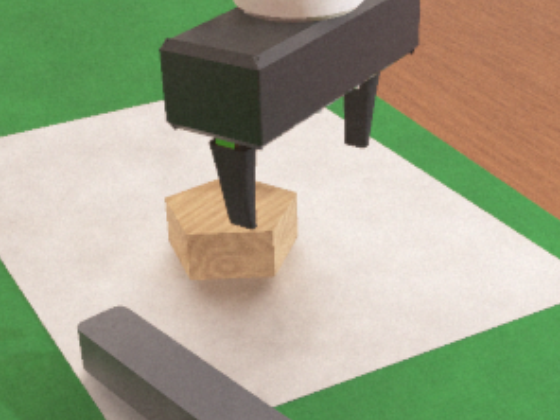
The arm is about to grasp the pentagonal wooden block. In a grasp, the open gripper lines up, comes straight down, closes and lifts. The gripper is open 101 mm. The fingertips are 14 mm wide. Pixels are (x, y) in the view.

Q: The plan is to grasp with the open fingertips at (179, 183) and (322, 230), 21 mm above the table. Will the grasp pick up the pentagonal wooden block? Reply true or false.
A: true
